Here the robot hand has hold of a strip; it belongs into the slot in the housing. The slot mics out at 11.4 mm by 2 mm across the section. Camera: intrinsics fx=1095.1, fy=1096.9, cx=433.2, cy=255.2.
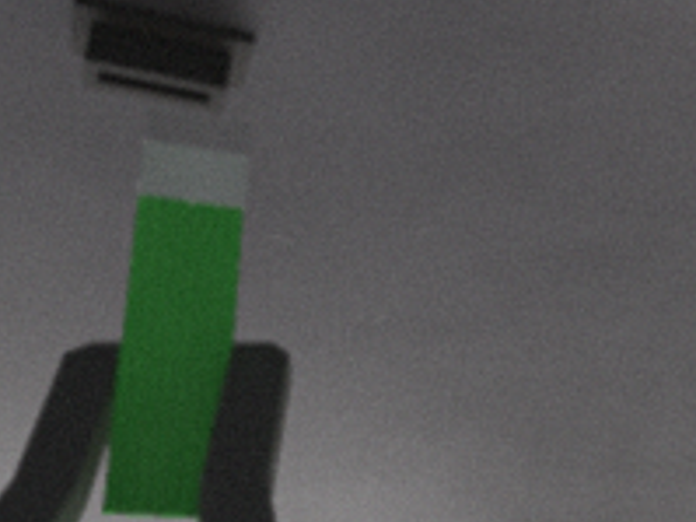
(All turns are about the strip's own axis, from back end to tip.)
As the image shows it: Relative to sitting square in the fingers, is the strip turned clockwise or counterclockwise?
Clockwise
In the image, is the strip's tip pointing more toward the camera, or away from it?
Away
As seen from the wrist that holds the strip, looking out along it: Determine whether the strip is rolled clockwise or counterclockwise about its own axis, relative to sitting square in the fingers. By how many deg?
Clockwise, 19°
